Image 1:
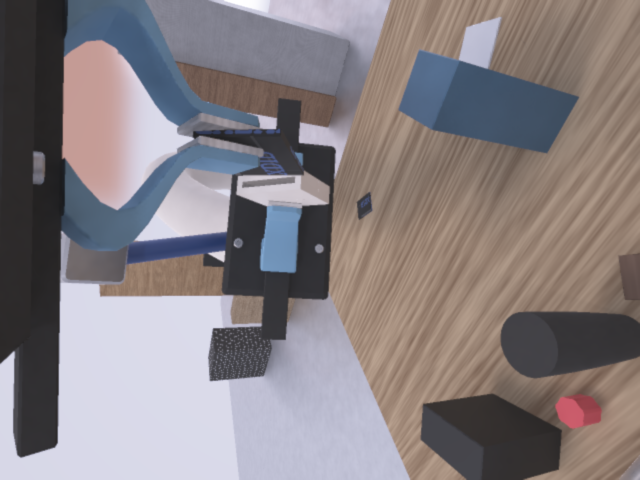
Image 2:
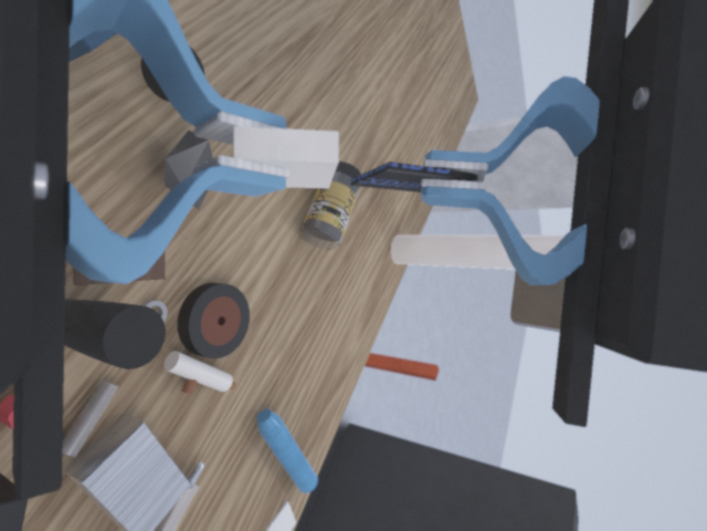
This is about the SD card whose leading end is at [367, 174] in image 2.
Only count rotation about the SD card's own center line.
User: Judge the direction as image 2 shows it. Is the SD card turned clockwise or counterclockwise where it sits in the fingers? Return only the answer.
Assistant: counterclockwise

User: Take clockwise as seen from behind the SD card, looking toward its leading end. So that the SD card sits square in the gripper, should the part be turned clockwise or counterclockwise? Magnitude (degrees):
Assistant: 2° counterclockwise

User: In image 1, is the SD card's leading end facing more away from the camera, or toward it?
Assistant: away
